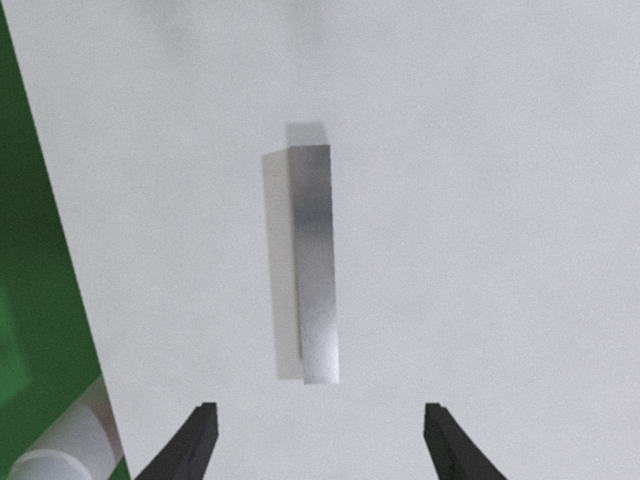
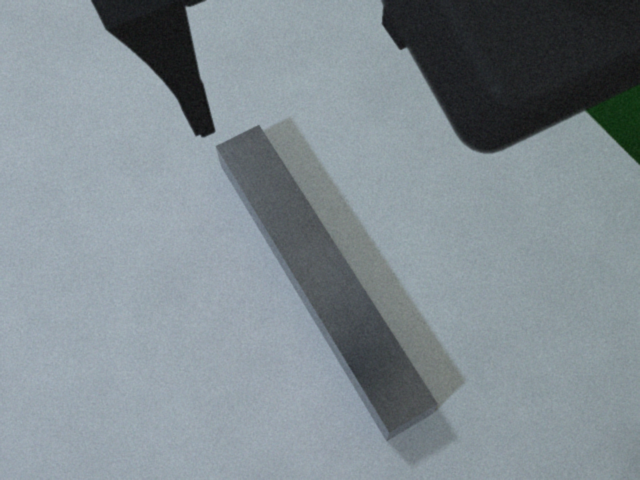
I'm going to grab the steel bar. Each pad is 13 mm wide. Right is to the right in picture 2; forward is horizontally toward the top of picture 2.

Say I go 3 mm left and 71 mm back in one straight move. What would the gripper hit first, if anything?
Nothing
